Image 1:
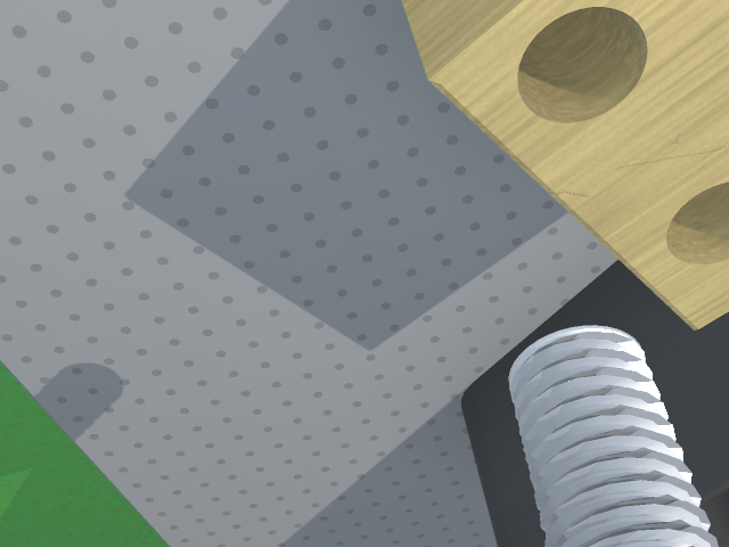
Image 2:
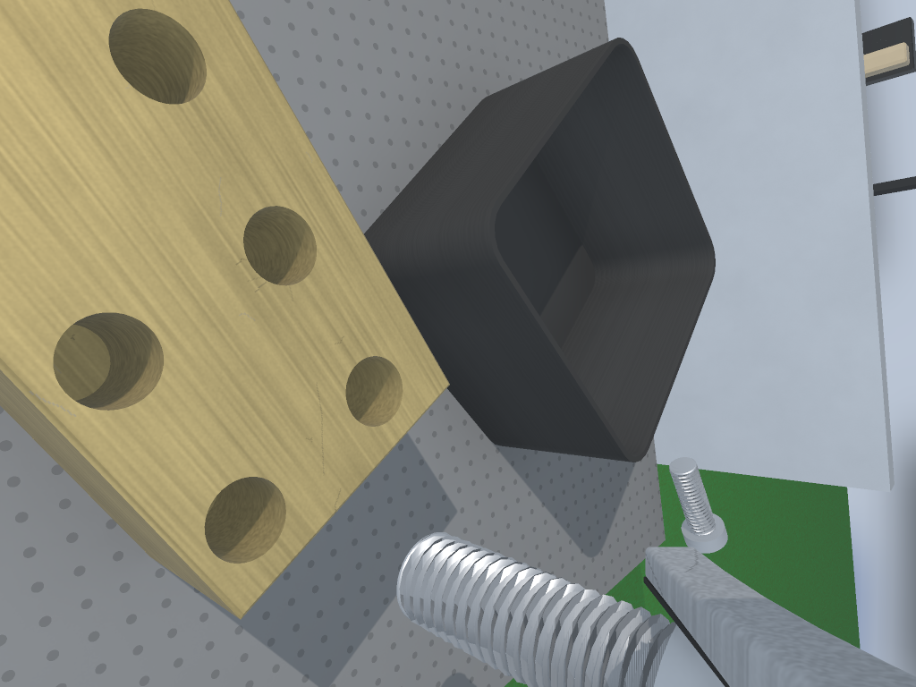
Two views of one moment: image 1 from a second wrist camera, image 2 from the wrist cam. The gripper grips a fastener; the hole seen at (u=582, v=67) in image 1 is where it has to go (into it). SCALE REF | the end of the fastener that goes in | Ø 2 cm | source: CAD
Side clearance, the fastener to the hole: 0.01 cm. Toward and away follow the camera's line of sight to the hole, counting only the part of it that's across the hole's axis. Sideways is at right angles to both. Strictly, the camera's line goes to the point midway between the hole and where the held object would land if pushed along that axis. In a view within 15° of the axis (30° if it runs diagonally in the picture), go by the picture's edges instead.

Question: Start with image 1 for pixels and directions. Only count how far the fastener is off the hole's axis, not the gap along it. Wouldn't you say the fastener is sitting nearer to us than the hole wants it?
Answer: No
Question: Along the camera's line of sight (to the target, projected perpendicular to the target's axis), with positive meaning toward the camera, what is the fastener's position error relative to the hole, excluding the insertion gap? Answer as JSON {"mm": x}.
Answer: {"mm": -18.9}
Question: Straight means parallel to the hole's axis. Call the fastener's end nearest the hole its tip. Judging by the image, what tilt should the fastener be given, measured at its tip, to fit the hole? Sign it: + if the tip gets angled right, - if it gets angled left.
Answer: -3°
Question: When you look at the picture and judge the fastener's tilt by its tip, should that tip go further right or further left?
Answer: The tip should go further left.
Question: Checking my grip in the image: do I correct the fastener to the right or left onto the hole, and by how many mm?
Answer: Right, 19.0 mm
